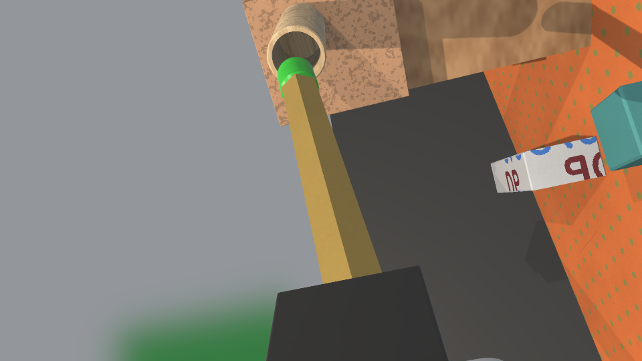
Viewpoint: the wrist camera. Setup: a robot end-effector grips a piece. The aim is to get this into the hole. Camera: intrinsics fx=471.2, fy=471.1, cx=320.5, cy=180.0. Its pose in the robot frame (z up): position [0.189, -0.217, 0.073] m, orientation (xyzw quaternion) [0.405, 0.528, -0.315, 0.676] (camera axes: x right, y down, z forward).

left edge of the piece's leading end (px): (280, 73)
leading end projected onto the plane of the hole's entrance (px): (296, 64)
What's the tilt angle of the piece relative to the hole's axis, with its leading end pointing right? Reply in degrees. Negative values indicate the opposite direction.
-9
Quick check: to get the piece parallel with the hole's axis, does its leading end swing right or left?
right
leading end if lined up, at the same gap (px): (294, 64)
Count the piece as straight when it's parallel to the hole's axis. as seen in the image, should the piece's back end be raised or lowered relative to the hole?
it should be raised.
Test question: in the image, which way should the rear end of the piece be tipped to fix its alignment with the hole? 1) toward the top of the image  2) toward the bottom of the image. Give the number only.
1
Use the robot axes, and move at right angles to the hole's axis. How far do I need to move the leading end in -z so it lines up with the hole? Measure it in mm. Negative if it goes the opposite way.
1
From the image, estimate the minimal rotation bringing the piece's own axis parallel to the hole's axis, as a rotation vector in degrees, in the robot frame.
[7, 0, 11]
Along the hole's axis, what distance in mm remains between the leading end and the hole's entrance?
Unclear from nearly end-on: roughly 4 to 20 mm. A side view would settle it.
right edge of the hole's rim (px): (321, 56)
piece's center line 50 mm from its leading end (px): (323, 174)
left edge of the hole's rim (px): (271, 56)
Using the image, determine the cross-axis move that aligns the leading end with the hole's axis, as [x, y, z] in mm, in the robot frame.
[-2.3, 0.0, -0.5]
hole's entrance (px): (296, 56)
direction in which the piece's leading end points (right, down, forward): [-0.16, -0.60, 0.79]
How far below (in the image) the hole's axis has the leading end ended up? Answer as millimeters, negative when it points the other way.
2
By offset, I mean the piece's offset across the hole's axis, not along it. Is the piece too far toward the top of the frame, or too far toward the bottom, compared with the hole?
Too far toward the bottom
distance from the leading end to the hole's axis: 2 mm
